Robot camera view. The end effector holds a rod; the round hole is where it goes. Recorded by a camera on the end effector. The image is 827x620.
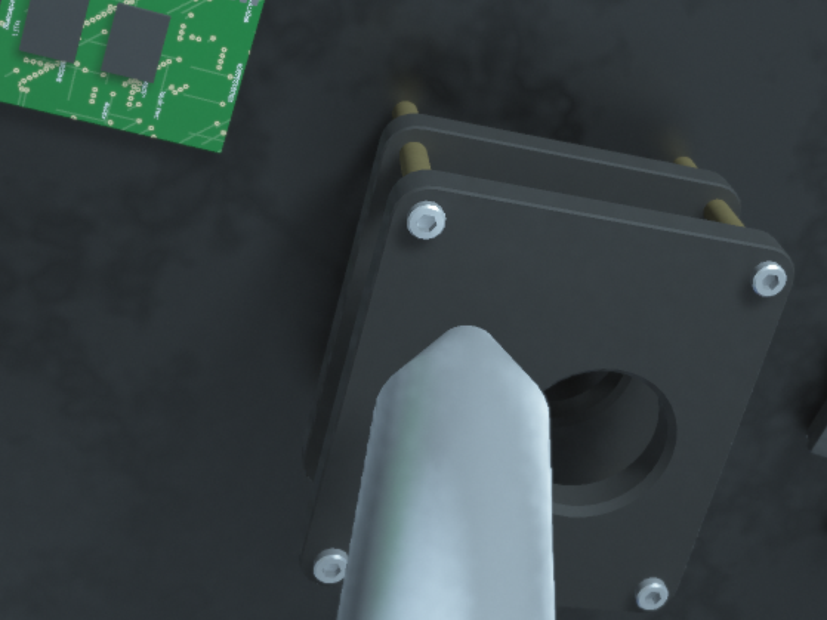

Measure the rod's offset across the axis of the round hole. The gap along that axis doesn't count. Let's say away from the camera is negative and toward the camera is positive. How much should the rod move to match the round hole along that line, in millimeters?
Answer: -36.2 mm
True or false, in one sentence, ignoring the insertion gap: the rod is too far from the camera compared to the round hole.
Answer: False, it is not too far from the camera.
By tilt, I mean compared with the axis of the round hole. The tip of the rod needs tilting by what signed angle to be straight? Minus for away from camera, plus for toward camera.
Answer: -4°
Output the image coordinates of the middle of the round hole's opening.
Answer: (592, 444)
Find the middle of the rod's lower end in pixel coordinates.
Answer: (466, 349)
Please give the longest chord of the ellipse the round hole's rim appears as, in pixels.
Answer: 161
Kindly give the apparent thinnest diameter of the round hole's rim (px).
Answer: 129
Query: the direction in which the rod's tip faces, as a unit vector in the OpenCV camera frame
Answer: [0.00, -0.42, 0.91]
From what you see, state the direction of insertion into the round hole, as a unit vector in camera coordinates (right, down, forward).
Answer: [-0.18, -0.31, 0.94]
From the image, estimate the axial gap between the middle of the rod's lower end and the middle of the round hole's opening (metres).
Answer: 0.0145
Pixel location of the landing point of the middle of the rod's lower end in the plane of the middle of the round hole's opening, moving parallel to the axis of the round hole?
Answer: (455, 298)
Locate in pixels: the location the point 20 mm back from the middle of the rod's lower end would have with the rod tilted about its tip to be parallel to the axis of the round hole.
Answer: (486, 435)
